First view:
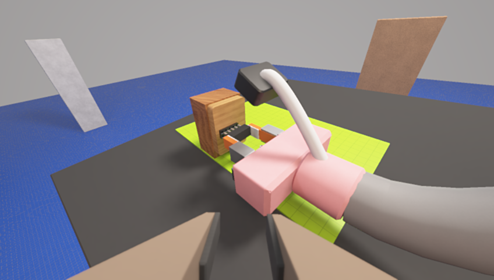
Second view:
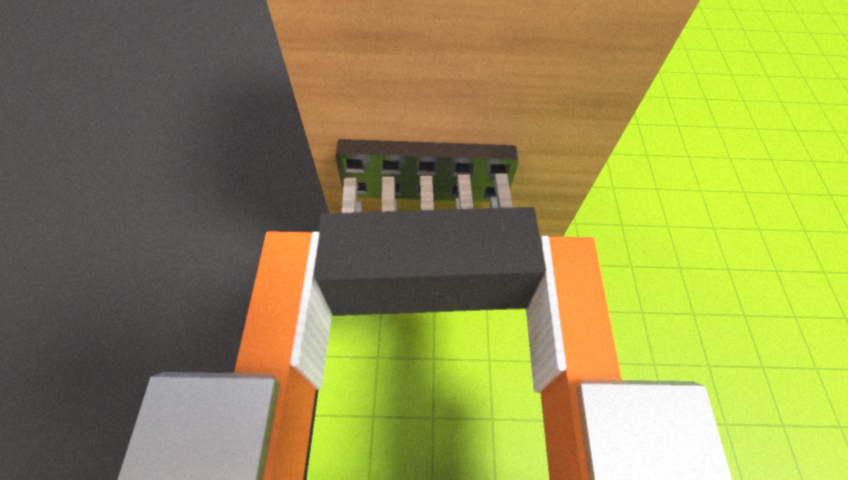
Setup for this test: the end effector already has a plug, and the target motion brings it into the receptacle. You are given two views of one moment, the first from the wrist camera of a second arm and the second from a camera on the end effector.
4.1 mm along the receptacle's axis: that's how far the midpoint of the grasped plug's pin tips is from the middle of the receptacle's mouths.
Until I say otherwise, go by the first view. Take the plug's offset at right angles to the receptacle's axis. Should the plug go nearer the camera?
No
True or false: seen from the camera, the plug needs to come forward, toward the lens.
False
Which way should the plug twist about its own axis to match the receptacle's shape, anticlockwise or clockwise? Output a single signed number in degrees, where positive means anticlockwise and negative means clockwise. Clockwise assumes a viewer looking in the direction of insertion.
-1
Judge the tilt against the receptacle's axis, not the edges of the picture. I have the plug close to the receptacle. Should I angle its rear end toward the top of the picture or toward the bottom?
Bottom
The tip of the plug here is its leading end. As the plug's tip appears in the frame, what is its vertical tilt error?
Tip tilted down
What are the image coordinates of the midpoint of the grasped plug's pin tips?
(231, 131)
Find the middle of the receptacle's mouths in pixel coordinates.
(230, 130)
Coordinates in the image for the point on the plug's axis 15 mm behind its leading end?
(237, 133)
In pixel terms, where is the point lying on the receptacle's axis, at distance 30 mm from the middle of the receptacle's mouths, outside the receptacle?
(242, 137)
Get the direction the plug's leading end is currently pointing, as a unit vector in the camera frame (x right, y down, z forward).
[-0.74, -0.33, 0.59]
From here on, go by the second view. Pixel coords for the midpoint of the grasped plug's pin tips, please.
(426, 191)
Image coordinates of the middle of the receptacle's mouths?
(426, 179)
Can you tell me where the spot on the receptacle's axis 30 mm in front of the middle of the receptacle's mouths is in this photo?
(423, 301)
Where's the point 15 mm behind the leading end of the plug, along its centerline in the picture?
(428, 249)
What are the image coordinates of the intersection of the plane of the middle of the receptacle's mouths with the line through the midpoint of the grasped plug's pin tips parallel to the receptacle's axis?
(426, 176)
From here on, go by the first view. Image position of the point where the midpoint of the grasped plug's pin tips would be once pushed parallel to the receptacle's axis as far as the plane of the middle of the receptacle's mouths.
(230, 130)
